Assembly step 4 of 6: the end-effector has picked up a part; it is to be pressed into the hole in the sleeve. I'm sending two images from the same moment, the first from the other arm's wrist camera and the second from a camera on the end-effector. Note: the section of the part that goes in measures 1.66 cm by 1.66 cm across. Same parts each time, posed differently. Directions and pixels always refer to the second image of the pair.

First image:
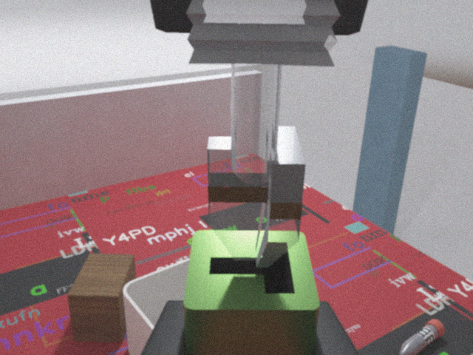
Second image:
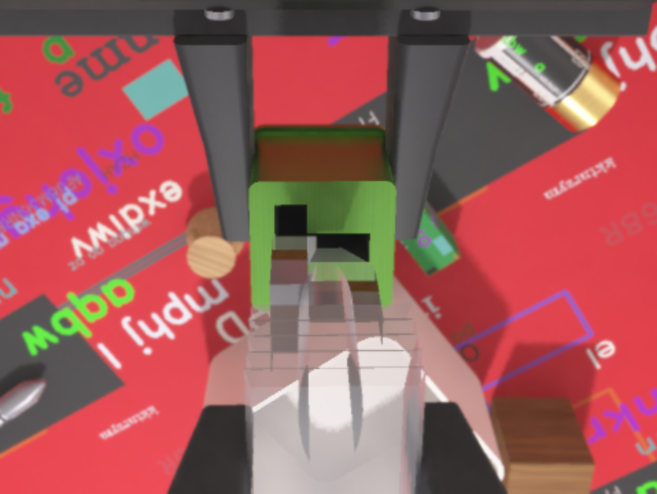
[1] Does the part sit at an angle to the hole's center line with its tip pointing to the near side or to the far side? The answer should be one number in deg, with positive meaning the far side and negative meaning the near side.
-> 0

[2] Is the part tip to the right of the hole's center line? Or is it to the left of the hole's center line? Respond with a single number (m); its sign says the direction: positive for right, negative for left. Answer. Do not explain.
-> 0.000

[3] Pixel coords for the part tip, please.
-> x=322, y=253

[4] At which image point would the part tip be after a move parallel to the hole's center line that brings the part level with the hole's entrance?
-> x=322, y=247

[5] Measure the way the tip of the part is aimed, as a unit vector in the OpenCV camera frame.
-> [-0.03, -0.36, 0.93]

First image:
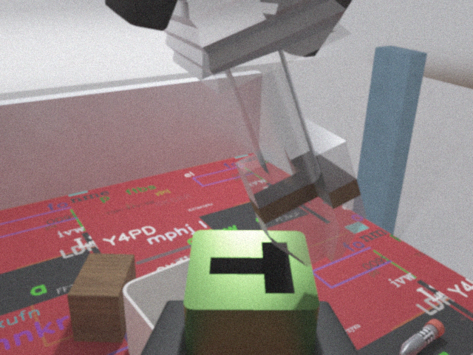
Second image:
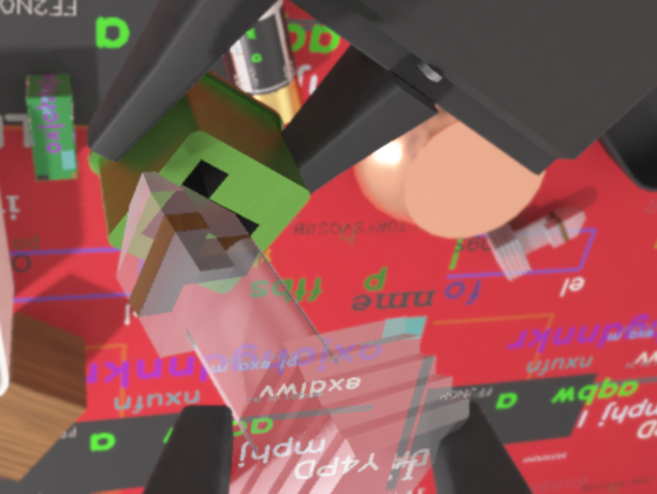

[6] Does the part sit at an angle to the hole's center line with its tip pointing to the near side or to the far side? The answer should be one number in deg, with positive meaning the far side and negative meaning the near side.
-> -15

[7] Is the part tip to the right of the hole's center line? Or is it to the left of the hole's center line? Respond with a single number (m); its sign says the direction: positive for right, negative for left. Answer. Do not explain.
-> -0.007

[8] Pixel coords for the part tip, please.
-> x=155, y=187

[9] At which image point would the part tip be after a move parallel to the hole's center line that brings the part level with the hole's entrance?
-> x=151, y=173

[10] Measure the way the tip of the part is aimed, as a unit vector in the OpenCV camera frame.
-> [-0.53, -0.63, 0.57]

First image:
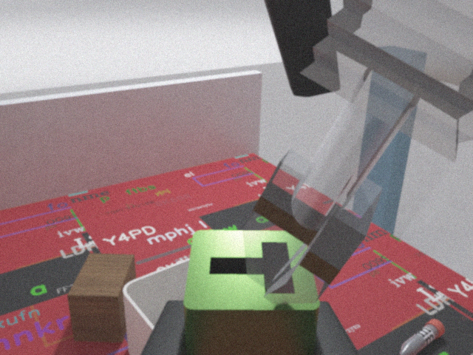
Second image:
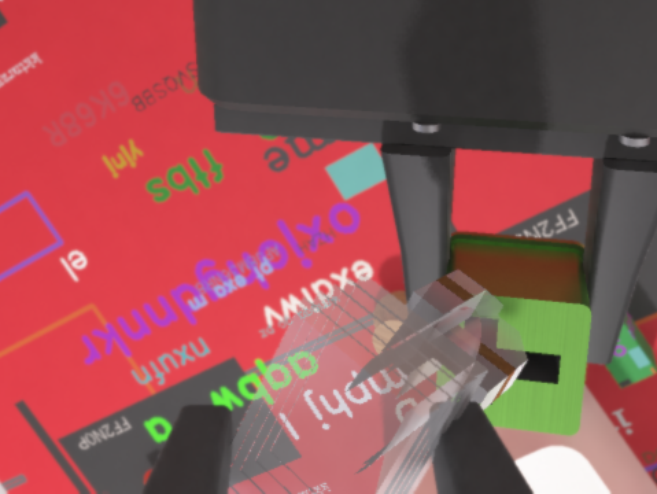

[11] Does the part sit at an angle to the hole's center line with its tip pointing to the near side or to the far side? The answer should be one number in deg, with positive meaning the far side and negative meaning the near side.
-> +9

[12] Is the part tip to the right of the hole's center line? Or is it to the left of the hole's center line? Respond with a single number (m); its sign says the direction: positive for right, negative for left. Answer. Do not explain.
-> -0.002

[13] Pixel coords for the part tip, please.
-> x=500, y=324

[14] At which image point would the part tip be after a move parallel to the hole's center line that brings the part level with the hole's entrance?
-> x=500, y=316

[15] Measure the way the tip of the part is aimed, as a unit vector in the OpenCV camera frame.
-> [0.54, -0.10, 0.84]
